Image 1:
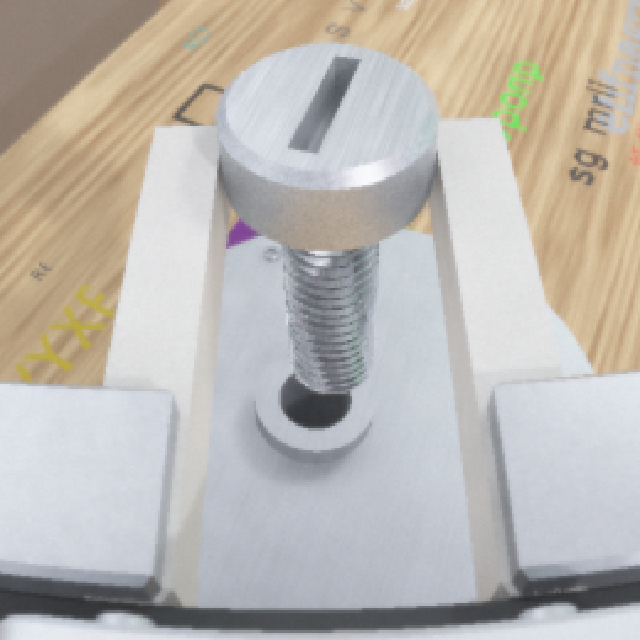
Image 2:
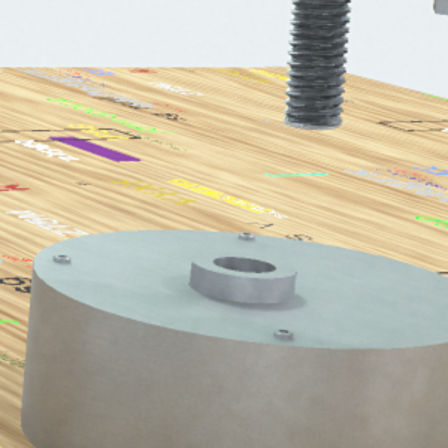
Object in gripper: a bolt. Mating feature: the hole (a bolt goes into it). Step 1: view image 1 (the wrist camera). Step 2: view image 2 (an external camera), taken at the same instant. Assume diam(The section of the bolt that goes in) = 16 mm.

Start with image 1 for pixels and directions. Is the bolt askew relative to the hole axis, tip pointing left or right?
Right
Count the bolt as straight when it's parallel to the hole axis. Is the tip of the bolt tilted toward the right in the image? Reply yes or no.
yes
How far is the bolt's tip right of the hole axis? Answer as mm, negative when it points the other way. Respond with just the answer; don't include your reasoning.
+3
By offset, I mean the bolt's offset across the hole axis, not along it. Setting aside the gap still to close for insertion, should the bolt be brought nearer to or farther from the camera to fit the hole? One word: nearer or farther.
farther
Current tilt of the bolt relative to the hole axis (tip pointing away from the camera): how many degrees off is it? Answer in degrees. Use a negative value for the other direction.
-1.3
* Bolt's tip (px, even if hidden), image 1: (332, 361)
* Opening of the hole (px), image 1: (315, 398)
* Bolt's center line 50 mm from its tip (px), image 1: (328, 170)
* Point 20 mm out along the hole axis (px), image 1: (319, 354)
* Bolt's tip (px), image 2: (312, 124)
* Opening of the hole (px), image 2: (244, 264)
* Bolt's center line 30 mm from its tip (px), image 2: (321, 6)
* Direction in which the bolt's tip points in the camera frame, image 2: [-0.04, 0.91, 0.40]
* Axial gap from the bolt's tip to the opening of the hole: 40 mm
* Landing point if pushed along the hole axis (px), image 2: (293, 273)
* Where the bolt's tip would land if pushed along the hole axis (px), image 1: (321, 449)
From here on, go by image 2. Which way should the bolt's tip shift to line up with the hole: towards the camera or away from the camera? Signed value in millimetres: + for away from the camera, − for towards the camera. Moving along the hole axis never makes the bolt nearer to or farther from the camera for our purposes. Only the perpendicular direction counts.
+4
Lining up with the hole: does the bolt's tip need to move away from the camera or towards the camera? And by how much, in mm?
Away, 4 mm
